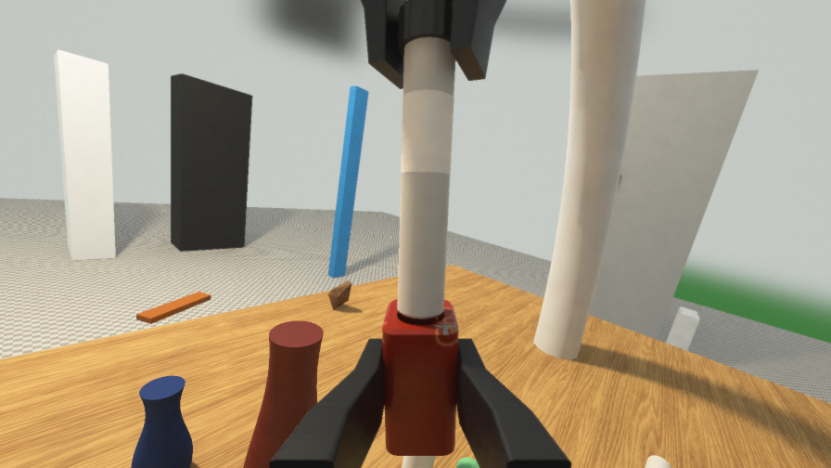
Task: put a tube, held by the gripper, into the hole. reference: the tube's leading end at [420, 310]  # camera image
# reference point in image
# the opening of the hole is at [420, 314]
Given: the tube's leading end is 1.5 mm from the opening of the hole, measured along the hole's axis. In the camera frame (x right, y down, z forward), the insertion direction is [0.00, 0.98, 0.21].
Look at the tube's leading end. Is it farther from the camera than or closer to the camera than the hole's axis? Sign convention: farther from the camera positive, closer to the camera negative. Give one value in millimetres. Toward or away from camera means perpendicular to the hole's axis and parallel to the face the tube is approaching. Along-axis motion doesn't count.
-0.3
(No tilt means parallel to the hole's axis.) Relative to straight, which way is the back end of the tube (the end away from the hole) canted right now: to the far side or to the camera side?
Far side
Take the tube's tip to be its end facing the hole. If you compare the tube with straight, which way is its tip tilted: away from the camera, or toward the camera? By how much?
Toward the camera, 5 degrees
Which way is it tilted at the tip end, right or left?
left
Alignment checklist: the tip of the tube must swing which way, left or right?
right
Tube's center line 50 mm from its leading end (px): [425, 174]
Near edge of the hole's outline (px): [420, 325]
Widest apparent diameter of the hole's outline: 48 px
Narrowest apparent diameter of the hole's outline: 21 px
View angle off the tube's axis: 70 degrees
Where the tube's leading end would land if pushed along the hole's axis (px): [420, 314]
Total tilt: 5 degrees
